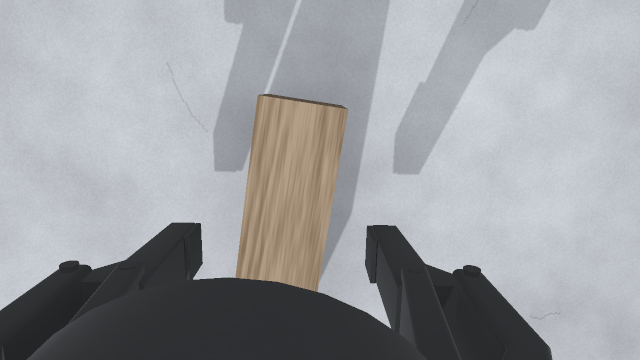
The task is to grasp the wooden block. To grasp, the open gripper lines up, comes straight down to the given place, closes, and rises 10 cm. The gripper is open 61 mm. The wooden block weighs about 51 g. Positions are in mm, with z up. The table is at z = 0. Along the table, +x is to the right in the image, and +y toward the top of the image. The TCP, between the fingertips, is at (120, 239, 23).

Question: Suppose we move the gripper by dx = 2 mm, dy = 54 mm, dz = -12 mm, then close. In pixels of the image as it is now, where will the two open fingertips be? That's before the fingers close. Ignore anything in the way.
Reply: (207, 93) and (371, 97)

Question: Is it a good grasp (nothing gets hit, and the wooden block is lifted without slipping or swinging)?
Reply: Yes.
